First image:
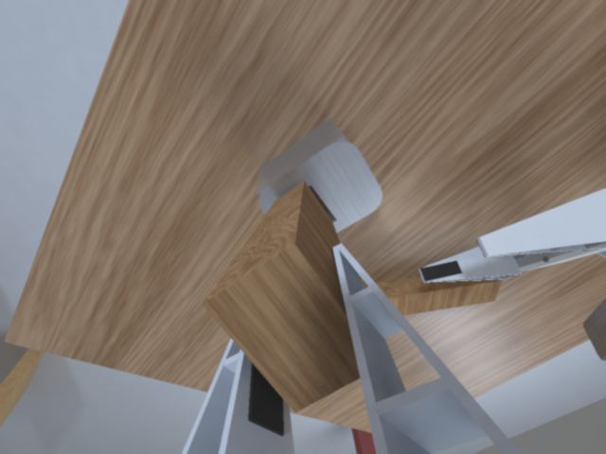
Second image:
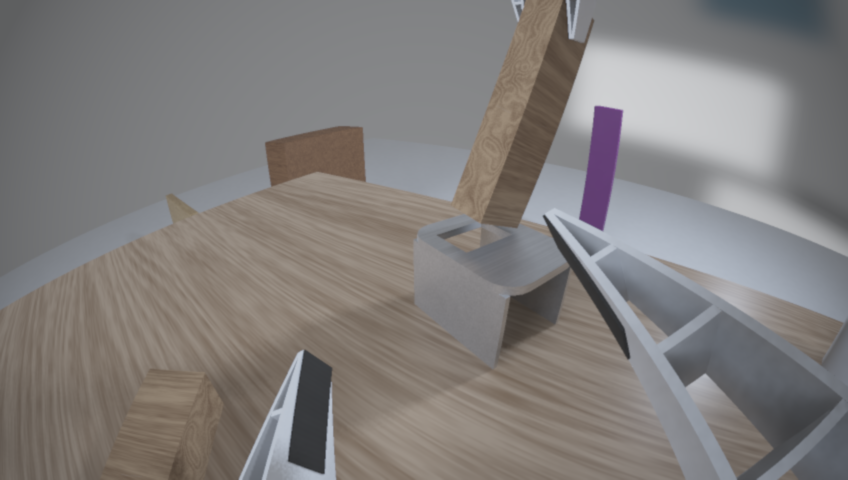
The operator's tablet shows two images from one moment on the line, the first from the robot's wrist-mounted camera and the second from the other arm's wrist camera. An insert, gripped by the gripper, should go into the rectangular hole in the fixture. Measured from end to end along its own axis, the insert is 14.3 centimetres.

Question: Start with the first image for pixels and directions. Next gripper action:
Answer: Swing the insert's tail end 3 degrees right and 20 degrees to the far side, pivoting on its tip. Shift the insert 0.40 cm right and 0.74 cm to the far side. Then guide it straight in.
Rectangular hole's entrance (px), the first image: (309, 212)
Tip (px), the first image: (304, 211)
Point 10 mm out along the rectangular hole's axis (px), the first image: (311, 219)
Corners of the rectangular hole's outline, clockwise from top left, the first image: (281, 204), (311, 185), (337, 220), (308, 236)
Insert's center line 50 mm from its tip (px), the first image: (302, 229)
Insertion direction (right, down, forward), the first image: [-0.09, -0.56, 0.82]
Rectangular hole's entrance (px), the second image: (474, 234)
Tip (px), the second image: (485, 217)
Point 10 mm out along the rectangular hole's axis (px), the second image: (475, 219)
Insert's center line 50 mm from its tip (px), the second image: (516, 138)
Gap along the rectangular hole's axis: 0.91 cm
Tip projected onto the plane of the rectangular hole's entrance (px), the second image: (484, 230)
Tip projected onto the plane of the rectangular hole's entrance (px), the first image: (303, 205)

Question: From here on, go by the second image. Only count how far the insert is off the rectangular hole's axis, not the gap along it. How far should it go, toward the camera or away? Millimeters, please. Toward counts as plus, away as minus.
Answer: +6.6 mm

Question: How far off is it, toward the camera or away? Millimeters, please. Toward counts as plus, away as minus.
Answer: -6.6 mm
